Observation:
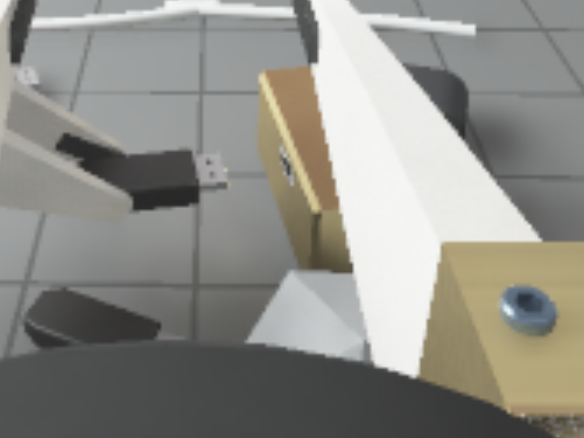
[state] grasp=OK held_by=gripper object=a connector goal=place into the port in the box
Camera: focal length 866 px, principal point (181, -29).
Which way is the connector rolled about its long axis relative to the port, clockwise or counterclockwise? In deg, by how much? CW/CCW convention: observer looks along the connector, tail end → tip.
Unclear from this view: probably between 12 degrees clockwise and 23 degrees counterclockwise. I'd look again from closer, or from another side.
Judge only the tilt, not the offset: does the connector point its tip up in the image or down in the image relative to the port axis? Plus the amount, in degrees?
0 degrees
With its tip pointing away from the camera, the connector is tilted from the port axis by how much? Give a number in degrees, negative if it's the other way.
0
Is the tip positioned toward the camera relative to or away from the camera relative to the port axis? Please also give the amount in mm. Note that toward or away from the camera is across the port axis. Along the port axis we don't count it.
Can't tell exactly from this view: probably between 18 mm toward and 3 mm away. I'd look again from closer, or from another side.
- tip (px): (224, 172)
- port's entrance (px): (286, 166)
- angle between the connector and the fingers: 31 degrees
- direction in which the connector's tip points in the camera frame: [0.99, -0.08, 0.12]
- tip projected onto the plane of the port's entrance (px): (286, 166)
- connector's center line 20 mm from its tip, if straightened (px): (160, 179)
